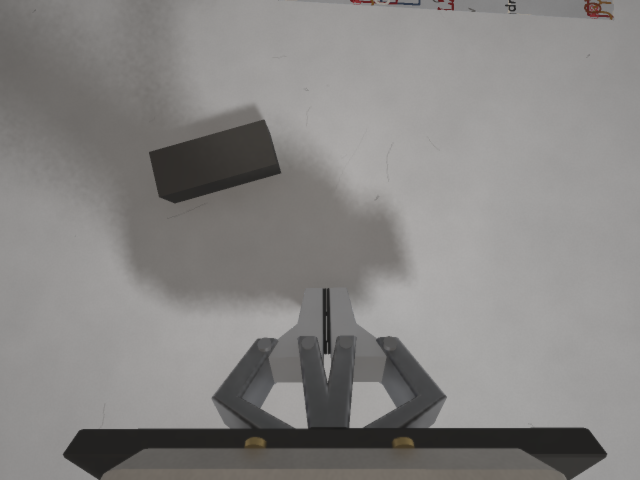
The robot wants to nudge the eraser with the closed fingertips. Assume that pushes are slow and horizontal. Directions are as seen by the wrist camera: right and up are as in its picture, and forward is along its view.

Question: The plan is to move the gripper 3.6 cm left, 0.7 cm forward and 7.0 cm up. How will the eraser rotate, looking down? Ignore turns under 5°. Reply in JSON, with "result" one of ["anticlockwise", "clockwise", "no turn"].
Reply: {"result": "anticlockwise"}

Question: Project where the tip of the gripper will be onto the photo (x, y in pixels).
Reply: (252, 154)
